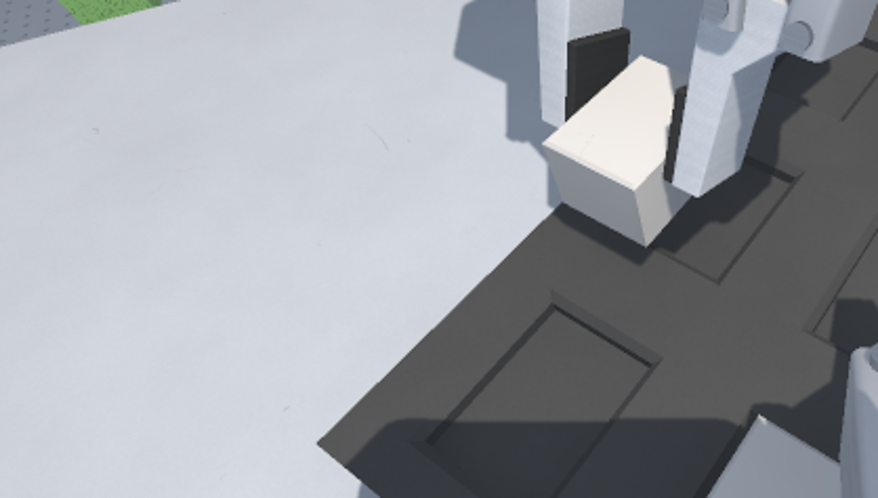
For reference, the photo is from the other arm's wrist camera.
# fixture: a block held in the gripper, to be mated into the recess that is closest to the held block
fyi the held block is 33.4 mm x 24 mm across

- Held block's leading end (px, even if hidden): (648,179)
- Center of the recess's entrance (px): (710,197)
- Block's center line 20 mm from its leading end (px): (637,115)
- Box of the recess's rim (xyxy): [619, 130, 796, 275]
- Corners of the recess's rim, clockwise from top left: (705,130), (796,172), (716,275), (619,223)
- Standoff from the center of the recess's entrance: 12 mm
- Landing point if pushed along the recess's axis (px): (654,210)
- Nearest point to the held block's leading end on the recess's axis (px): (708,165)

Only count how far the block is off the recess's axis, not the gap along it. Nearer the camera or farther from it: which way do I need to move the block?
Farther from it.

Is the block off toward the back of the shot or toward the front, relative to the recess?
Toward the front

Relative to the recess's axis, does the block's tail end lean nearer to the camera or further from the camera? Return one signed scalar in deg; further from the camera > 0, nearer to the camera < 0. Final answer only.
0
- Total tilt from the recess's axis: 0°
